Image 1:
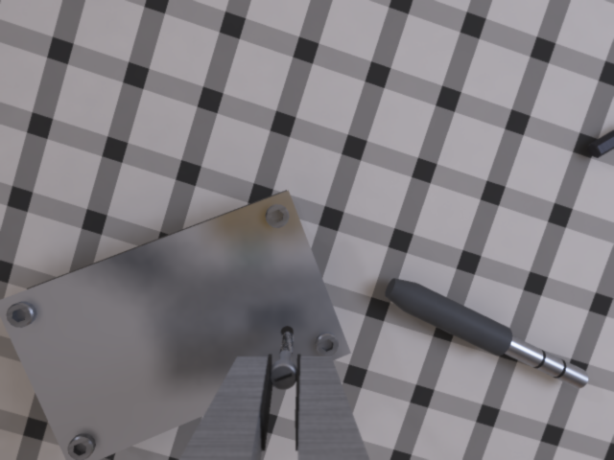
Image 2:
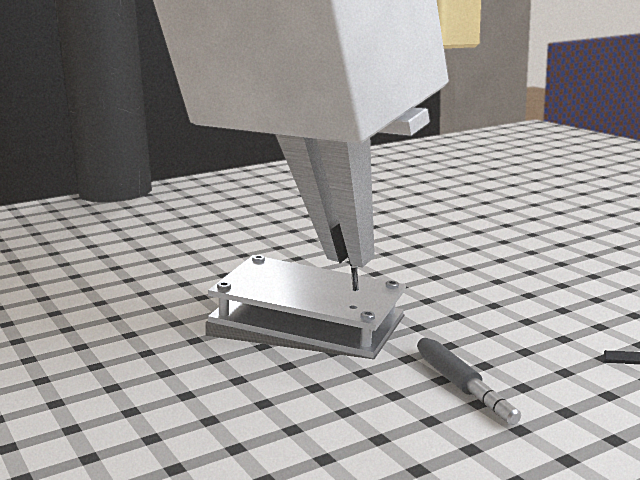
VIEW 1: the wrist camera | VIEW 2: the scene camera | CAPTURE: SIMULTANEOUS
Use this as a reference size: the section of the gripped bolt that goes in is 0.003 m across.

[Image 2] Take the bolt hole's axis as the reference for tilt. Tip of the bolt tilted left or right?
Right

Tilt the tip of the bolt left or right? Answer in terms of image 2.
Left

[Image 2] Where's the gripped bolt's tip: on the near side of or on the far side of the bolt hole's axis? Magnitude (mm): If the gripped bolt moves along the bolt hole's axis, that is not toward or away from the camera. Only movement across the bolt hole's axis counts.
1.1 mm to the far side

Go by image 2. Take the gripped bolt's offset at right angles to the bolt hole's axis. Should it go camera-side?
Yes.

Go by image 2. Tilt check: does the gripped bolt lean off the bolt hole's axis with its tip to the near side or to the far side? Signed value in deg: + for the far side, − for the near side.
-1
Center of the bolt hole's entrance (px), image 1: (287, 332)
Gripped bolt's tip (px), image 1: (288, 337)
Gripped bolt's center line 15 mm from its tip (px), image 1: (284, 363)
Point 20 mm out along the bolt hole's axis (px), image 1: (292, 358)
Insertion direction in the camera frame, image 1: [-0.11, -0.04, 0.99]
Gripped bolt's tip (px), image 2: (355, 290)
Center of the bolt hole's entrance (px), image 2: (353, 307)
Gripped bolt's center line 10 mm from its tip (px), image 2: (354, 269)
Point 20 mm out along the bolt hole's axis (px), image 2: (356, 266)
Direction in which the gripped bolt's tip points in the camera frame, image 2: [0.08, 0.94, 0.33]
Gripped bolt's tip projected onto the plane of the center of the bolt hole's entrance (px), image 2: (354, 306)
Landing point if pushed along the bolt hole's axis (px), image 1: (286, 328)
